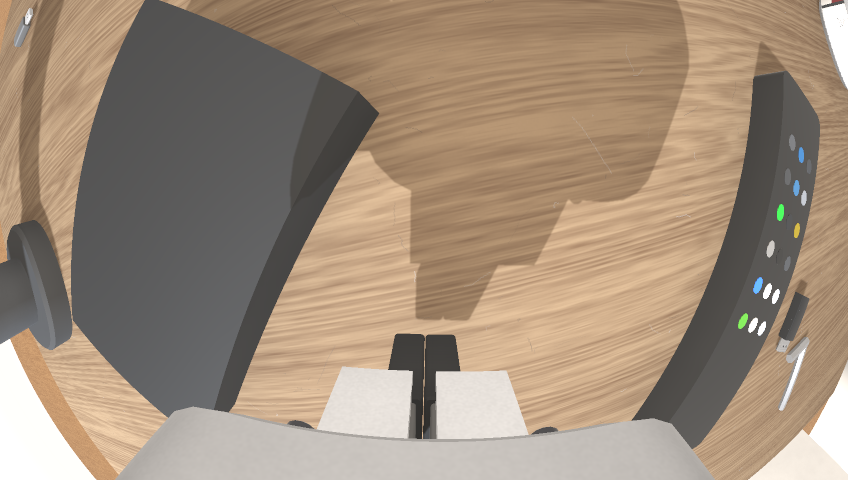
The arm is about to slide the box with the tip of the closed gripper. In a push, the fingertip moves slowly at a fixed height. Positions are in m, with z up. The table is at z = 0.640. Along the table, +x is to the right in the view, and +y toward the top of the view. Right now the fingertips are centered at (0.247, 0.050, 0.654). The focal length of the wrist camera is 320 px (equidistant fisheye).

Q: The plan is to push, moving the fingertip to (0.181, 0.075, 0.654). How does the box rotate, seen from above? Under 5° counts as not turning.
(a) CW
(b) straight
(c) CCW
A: b
